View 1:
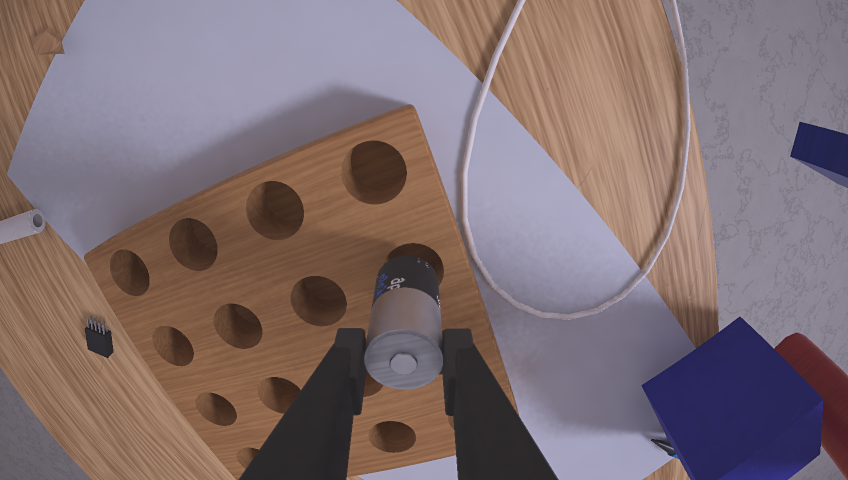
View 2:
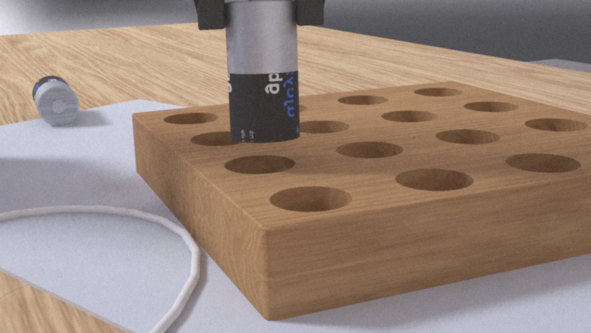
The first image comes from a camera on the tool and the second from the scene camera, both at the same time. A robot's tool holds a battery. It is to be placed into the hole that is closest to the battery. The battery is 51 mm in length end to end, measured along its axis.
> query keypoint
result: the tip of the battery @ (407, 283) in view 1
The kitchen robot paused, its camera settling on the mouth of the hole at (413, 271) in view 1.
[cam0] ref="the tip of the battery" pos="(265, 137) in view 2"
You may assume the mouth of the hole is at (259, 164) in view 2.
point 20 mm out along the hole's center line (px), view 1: (412, 293)
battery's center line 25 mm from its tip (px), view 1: (405, 317)
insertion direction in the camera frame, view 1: [0.01, -0.37, 0.93]
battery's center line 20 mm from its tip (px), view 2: (263, 84)
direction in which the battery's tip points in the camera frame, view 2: [0.03, 0.98, 0.20]
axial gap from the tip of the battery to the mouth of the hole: 10.0 mm
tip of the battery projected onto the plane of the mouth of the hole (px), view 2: (266, 163)
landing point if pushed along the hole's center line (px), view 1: (407, 272)

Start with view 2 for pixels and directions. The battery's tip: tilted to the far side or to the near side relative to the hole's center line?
near side

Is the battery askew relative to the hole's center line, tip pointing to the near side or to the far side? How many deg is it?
4° to the near side

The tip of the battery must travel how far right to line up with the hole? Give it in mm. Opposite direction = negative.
-2.4

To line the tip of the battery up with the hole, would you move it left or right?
left
